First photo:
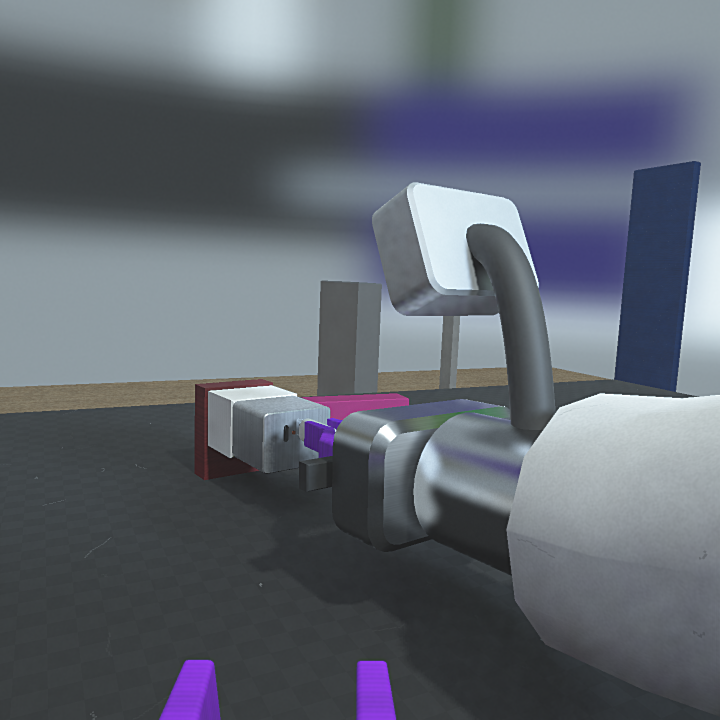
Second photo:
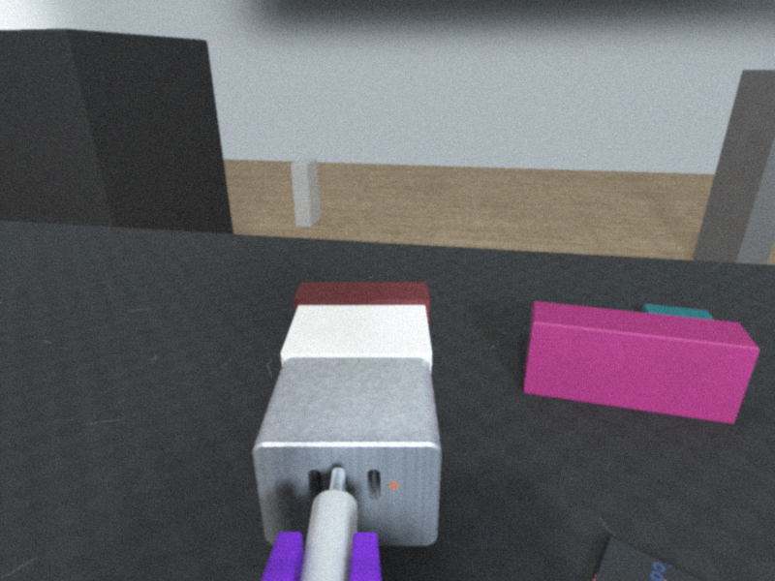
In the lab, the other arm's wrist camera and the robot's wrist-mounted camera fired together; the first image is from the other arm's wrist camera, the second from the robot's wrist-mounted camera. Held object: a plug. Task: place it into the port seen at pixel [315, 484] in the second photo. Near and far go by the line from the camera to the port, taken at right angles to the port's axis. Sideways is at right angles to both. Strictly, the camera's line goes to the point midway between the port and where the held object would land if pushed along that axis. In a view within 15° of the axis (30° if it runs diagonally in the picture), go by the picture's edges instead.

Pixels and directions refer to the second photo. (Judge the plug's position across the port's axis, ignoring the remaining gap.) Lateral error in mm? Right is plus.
5 mm

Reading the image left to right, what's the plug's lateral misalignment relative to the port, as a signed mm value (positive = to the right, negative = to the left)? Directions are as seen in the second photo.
+5 mm

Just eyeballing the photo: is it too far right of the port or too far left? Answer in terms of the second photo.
It's too far right.

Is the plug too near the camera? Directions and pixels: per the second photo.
Yes

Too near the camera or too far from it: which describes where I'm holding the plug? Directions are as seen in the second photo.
Too near the camera.
